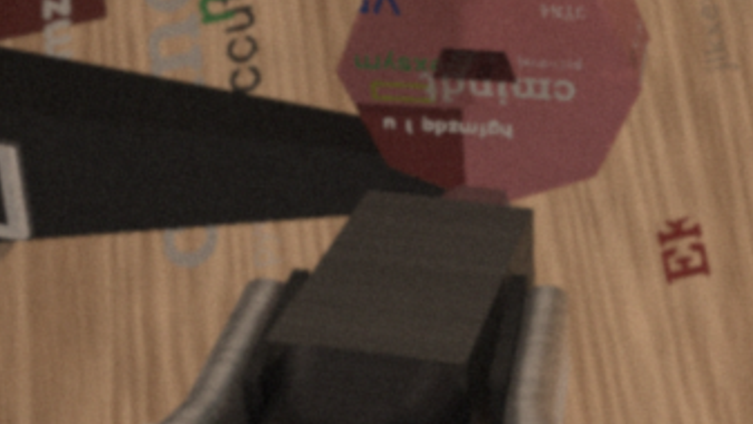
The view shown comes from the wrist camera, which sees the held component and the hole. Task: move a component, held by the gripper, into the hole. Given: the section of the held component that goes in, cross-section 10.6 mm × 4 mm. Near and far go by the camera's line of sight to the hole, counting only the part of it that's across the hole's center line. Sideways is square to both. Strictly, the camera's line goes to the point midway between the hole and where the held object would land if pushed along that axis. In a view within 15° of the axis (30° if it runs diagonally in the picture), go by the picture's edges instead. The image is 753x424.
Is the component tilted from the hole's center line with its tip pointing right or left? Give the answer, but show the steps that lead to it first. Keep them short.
Tip at (483, 197)
30 mm back along its center line: (394, 369)
If it were straight, that would be at (422, 372)
The difference has a component of 26.6 px left
At about 10.27 px/mm, that's 26.6 / 10.27 = 2.6 mm
Its tail end leans asin(2.6 / 30) = 5° that way, so its tip points right
=> right
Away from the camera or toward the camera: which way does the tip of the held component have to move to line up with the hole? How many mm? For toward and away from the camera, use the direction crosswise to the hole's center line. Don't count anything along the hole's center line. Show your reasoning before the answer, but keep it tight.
Tip at (483, 197), hole at (474, 65)
Gap along the axis ≈ 15.0 mm
Pushed straight in, it lands at (506, 133)
Its miss has a component of 52.3 px away from the camera
Scale that way ≈ 6.43 px/mm
Offset = 52.3 / 6.43 = 8.1 mm
=> toward, 8.1 mm
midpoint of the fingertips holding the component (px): (415, 320)
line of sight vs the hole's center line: 31°
